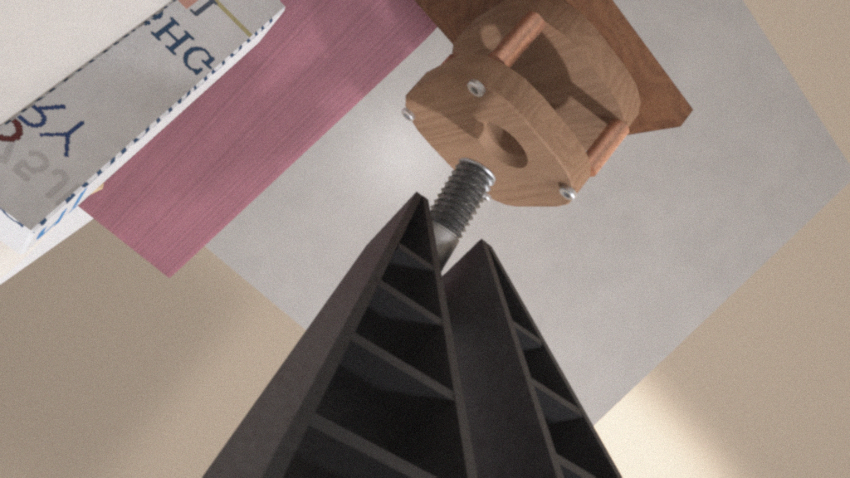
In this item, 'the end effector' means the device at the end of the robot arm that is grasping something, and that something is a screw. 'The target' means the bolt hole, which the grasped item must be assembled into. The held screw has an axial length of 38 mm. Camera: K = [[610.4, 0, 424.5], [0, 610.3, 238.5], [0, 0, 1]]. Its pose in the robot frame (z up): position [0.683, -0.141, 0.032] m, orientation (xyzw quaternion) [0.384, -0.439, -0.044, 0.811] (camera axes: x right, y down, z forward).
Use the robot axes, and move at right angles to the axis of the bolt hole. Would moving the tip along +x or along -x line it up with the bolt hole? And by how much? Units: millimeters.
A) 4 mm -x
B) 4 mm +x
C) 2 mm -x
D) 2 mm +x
D
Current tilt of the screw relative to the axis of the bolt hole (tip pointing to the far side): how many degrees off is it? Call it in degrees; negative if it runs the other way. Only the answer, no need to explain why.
-3
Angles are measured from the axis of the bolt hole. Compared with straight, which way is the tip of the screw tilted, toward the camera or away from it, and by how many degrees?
Toward the camera, 3°
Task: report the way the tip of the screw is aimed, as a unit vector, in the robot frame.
[0.40, -0.90, -0.16]
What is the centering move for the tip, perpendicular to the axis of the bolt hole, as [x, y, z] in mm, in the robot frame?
[1.6, 0.7, -0.2]
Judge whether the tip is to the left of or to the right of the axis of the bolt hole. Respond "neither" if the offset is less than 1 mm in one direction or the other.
neither
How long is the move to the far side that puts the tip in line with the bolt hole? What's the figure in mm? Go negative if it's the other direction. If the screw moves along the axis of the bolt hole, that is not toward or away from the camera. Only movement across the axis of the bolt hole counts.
-2
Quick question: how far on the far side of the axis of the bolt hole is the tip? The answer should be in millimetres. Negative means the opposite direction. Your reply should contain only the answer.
2
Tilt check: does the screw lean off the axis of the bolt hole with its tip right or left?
Left
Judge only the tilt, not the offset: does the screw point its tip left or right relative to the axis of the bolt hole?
Left
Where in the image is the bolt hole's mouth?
(500, 145)
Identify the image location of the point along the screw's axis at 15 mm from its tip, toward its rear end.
(445, 223)
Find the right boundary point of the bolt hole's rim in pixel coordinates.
(519, 160)
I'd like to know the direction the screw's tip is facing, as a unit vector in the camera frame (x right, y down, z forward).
[0.51, -0.84, 0.18]
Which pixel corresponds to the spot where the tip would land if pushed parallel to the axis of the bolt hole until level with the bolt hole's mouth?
(497, 146)
